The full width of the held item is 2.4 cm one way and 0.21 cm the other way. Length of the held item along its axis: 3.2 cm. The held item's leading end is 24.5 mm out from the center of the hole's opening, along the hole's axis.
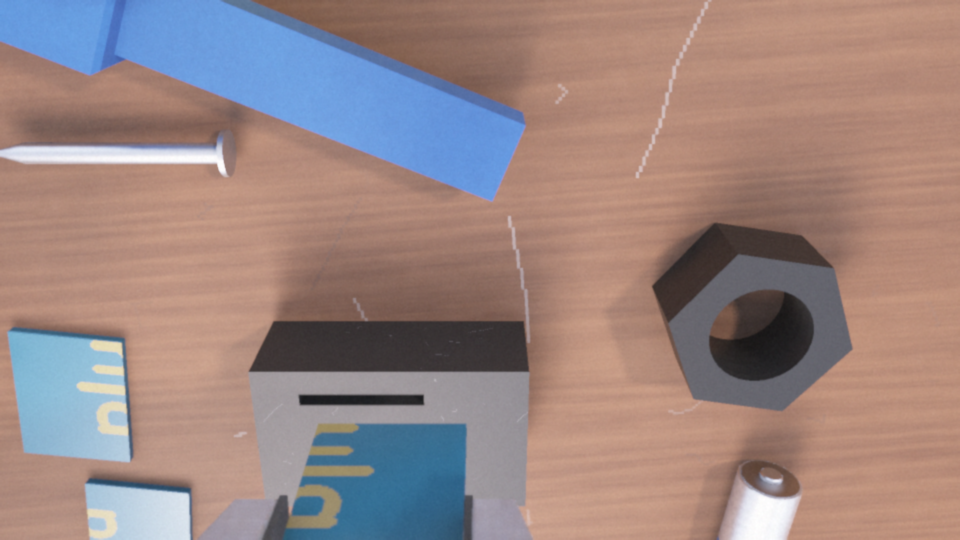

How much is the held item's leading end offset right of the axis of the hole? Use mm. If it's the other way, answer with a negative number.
6.4
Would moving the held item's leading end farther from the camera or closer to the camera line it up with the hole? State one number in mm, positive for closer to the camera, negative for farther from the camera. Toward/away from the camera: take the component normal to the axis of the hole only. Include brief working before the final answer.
Leading end at [392, 428], hole at [361, 399]
Gap along the axis ≈ 24.5 mm
Pushed straight in, it lands at [405, 352]
Its miss has a component of 54.7 px closer to the camera
Scale that way ≈ 4.45 px/mm
Offset = 54.7 / 4.45 = 12.3 mm
=> -12.3
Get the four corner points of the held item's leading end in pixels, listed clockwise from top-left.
[318, 422], [466, 422], [466, 433], [319, 433]
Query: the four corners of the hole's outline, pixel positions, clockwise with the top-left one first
[298, 394], [423, 394], [424, 405], [299, 405]
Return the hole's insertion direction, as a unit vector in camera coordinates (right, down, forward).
[0.00, -0.41, 0.91]
